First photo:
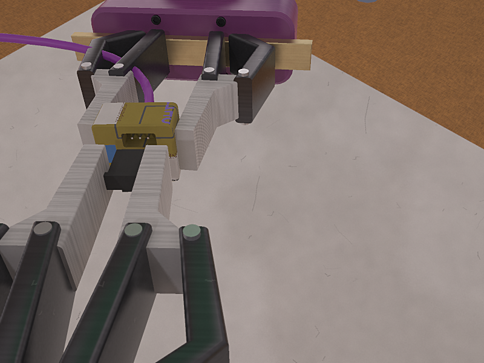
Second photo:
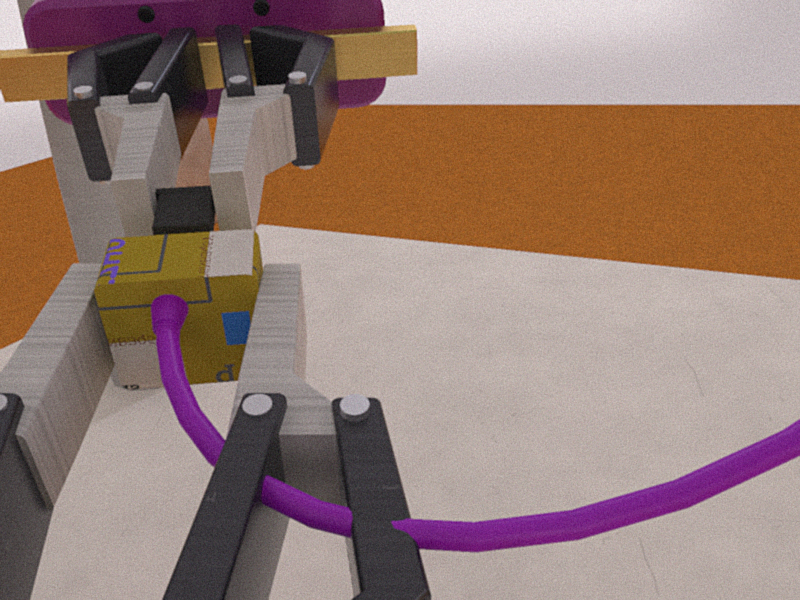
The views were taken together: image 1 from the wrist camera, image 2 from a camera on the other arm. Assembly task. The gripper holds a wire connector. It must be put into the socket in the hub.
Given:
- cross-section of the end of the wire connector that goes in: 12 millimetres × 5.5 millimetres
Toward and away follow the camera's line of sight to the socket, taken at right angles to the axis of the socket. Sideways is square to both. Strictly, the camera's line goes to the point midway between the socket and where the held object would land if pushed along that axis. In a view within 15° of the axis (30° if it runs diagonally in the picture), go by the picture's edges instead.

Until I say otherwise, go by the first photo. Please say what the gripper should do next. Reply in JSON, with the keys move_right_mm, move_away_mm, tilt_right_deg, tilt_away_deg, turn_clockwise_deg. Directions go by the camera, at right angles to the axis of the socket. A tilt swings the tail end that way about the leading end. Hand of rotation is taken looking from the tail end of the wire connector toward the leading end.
{"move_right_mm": 0.0, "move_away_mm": 0.0, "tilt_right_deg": 0, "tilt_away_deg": 0, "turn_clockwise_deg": 0}

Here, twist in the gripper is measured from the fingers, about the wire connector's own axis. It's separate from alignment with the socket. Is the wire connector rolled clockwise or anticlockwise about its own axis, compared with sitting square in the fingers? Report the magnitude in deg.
1° anticlockwise
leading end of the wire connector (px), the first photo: (134, 155)
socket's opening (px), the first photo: (139, 140)
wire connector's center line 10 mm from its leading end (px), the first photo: (128, 172)
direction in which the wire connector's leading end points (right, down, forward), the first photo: [0.02, -0.63, 0.78]
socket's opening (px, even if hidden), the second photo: (178, 260)
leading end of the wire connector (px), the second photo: (182, 236)
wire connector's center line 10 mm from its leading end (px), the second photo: (186, 211)
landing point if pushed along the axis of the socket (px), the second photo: (178, 260)
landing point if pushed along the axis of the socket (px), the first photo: (139, 140)

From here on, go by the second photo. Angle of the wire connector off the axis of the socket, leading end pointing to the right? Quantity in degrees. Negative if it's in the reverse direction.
0
